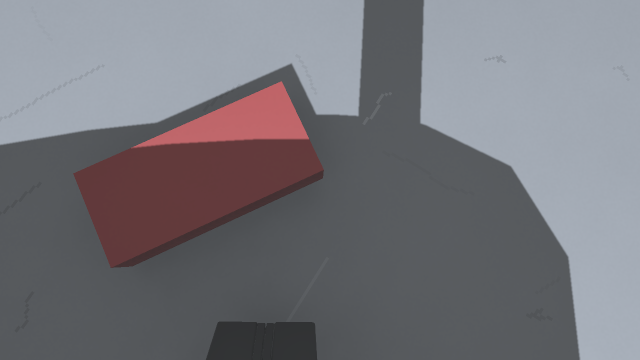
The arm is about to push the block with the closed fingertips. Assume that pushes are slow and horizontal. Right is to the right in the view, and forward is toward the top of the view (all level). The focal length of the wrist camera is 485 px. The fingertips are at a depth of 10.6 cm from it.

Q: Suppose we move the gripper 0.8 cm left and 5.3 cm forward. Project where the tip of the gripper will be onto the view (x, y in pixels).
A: [238, 119]

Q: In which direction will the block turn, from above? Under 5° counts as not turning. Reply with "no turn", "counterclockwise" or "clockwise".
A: counterclockwise
